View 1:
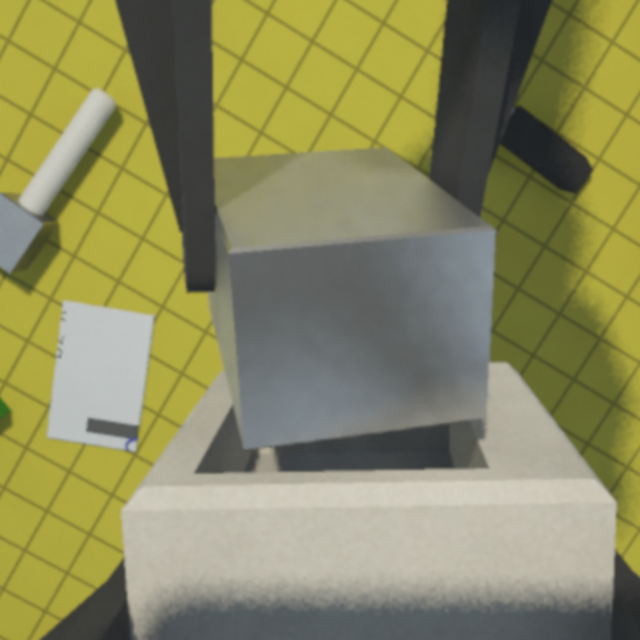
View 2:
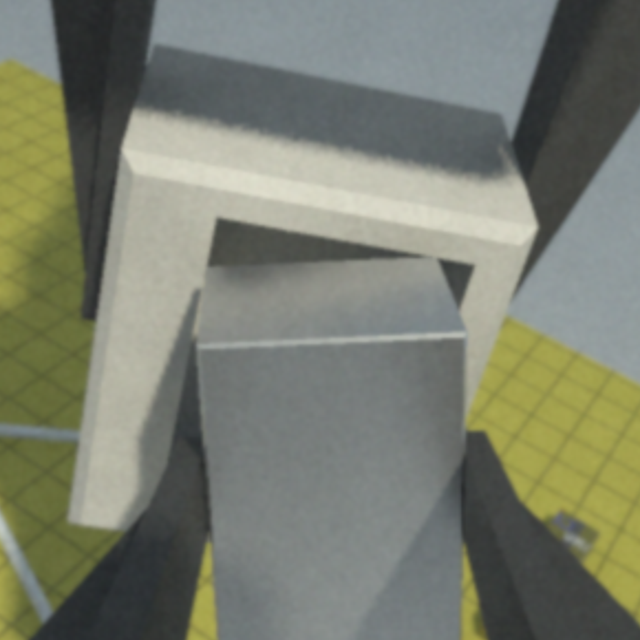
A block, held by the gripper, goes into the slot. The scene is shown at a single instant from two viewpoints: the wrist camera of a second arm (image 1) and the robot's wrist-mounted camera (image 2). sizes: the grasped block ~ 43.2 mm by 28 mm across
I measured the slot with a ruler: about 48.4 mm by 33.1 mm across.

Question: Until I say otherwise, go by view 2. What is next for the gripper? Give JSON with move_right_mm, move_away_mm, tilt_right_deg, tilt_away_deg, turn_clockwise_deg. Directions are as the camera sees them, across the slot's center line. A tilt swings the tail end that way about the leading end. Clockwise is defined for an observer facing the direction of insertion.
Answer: {"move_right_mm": -2.4, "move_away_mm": 2.0, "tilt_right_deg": -3, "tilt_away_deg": 13, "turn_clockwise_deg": 14}
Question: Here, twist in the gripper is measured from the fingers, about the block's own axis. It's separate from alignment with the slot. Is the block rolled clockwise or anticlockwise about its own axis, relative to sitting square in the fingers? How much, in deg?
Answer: 0°
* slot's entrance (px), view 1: (345, 414)
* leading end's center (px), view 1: (329, 358)
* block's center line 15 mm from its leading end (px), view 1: (325, 250)
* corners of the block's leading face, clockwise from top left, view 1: (209, 311), (388, 293), (486, 420), (244, 452)
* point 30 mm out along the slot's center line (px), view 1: (340, 193)
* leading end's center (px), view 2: (325, 418)
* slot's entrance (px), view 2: (307, 388)
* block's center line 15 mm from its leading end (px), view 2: (333, 481)
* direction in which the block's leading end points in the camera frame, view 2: [-0.06, -0.34, 0.94]
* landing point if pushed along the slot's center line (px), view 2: (325, 376)
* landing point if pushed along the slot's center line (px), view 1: (330, 419)
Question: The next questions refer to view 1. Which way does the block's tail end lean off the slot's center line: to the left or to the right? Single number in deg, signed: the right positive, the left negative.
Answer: 0
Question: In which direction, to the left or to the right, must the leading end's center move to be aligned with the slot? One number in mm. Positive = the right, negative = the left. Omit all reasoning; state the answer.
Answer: 2
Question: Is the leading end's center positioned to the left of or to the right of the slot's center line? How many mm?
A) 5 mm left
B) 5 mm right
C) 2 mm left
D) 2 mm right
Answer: C
